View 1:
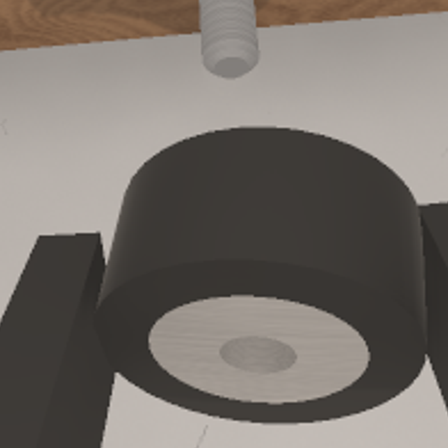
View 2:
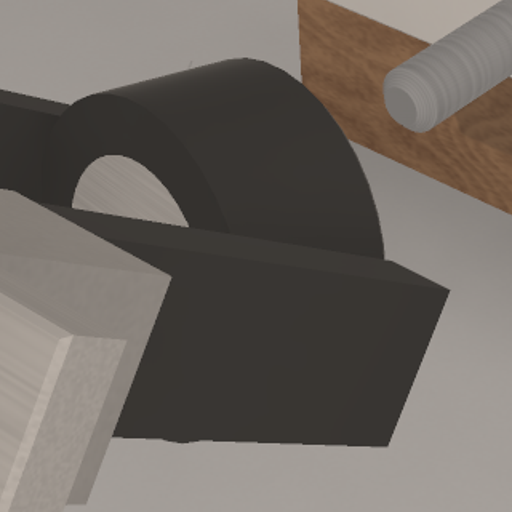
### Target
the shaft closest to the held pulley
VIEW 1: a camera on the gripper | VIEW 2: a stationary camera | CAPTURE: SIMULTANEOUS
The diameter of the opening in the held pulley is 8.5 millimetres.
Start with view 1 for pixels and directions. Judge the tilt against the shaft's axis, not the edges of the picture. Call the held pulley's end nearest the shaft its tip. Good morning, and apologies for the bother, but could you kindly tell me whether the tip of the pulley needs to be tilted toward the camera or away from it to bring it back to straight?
Toward

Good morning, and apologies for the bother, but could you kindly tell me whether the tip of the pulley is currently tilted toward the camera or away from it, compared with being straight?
Away

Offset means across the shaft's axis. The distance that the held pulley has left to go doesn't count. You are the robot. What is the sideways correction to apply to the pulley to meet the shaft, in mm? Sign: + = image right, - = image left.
-3 mm

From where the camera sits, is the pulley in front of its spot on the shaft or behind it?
behind

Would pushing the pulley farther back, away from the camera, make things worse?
Yes

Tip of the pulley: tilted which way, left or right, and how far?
9° to the right

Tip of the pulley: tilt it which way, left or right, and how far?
9° to the left

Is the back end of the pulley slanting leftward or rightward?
It slants leftward.
